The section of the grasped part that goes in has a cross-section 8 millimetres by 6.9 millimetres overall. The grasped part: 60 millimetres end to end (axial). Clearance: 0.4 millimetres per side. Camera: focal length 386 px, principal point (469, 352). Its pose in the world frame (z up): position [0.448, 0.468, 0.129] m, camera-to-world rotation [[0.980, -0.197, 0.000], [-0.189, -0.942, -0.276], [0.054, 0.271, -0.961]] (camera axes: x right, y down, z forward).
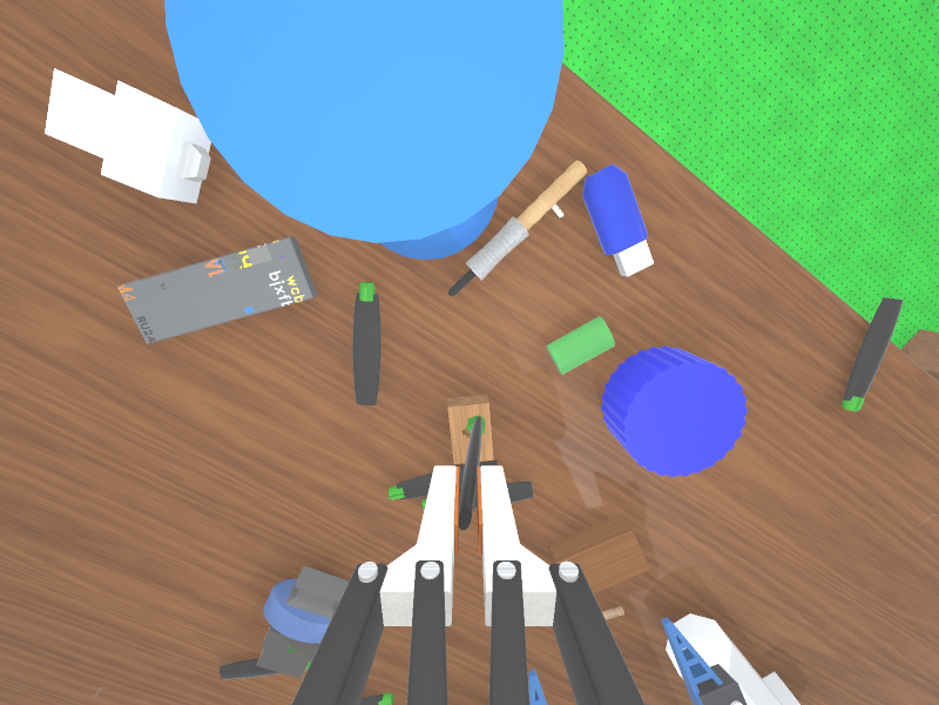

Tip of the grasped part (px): (478, 420)

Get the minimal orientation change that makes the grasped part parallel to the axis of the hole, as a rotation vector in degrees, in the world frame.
[-3, 9, 0]
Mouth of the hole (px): (472, 431)
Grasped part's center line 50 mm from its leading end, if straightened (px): (489, 485)
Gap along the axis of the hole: 11.1 mm

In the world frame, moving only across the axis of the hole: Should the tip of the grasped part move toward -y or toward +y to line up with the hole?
-y

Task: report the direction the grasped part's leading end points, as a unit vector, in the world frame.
[0.16, 0.06, -0.99]
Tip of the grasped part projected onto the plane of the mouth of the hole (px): (476, 410)

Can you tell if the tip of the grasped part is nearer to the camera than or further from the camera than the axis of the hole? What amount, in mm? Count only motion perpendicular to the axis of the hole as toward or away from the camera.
Nearer, 11.0 mm
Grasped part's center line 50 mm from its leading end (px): (467, 496)

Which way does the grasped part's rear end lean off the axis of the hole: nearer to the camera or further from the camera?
Further

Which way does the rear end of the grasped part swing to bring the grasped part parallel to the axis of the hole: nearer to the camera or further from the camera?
Nearer
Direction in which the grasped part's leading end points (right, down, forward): [0.09, -0.35, 0.93]

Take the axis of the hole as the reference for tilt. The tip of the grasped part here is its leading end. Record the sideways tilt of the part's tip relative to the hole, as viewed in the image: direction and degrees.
Right, 9°

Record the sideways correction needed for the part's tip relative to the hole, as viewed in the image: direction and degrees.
Left, 9°

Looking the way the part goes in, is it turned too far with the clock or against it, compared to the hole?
With it

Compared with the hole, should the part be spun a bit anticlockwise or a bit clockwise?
anticlockwise
